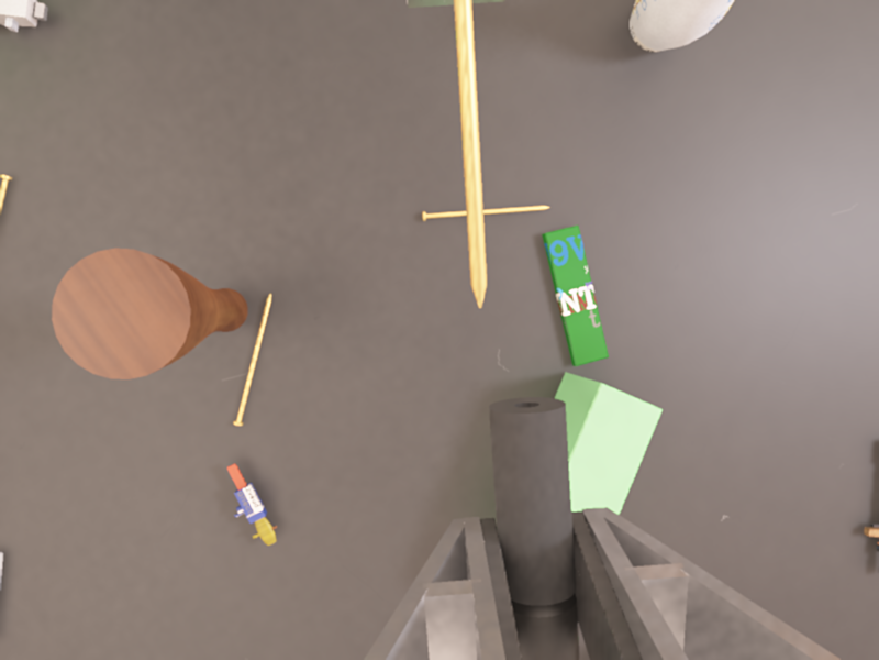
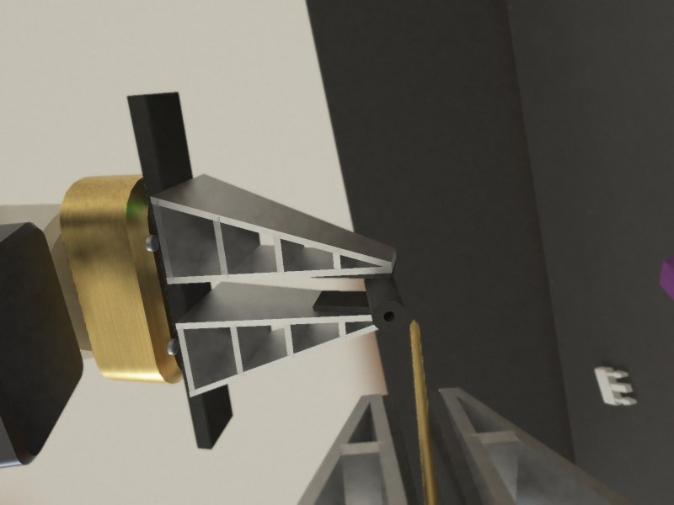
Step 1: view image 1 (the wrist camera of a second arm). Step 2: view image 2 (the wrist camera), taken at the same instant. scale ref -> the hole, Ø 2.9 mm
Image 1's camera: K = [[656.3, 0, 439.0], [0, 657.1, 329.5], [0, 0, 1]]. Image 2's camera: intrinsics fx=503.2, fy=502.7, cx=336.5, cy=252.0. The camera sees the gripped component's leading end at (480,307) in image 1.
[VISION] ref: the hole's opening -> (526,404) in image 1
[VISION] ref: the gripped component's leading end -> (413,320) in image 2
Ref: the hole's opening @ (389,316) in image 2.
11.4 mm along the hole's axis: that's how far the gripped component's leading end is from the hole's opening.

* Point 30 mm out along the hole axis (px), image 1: (510,140)
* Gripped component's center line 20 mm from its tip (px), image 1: (470,135)
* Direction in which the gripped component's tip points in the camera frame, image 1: [0.07, 0.97, 0.22]
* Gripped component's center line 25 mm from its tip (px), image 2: (420,383)
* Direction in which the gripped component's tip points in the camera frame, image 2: [0.10, -0.33, 0.94]
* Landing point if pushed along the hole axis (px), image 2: (405,299)
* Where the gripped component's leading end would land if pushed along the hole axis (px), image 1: (486,400)

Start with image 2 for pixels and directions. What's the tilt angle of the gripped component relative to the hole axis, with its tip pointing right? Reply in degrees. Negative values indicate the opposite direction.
7.2

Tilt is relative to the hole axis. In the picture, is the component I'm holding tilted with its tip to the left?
No

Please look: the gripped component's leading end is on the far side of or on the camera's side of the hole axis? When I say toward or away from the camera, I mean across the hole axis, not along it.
Camera's side

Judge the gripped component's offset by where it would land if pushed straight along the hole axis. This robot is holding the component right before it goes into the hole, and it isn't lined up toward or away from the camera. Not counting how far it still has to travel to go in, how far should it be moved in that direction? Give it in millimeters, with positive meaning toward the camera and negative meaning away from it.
-3 mm

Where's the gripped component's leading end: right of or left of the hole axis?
Right
